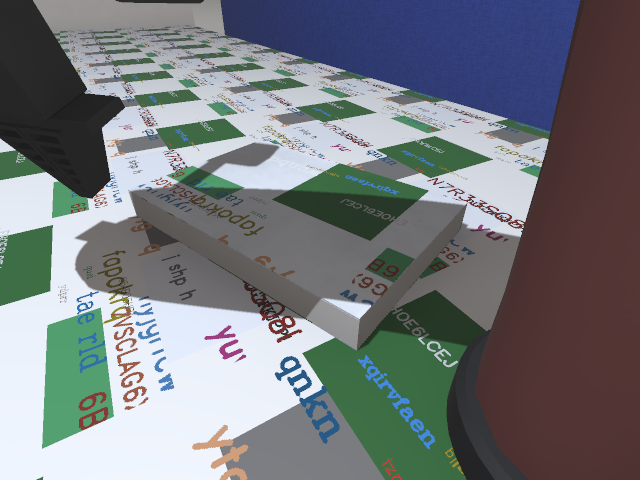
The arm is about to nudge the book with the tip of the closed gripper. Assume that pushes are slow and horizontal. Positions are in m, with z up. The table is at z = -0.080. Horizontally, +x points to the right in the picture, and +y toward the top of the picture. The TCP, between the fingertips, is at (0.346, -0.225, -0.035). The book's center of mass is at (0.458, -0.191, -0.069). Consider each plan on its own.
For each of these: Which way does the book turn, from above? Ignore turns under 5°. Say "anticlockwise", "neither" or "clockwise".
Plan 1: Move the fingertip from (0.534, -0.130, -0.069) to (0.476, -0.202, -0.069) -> clockwise
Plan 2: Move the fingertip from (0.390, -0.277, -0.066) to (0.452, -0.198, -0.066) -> neither
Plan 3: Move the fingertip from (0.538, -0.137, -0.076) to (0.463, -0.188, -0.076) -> neither
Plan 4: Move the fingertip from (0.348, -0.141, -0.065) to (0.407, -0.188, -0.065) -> anticlockwise
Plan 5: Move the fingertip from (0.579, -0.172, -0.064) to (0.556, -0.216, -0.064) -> clockwise
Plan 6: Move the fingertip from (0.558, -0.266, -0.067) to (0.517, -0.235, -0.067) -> neither
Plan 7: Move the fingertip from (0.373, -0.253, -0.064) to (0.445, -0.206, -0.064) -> neither
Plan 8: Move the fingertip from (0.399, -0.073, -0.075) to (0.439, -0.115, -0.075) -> clockwise
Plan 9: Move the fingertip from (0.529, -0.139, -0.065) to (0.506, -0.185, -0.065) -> clockwise
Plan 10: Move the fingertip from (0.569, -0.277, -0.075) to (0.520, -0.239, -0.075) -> neither
